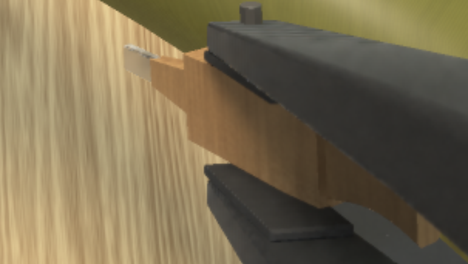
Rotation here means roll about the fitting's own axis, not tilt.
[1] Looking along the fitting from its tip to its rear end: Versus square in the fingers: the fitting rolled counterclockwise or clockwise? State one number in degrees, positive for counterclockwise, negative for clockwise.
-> -7
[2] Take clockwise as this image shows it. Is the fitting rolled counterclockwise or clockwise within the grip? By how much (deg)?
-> Counterclockwise, 7°
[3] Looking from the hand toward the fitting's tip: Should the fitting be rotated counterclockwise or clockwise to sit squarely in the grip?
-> Clockwise
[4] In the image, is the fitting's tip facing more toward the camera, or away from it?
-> Away
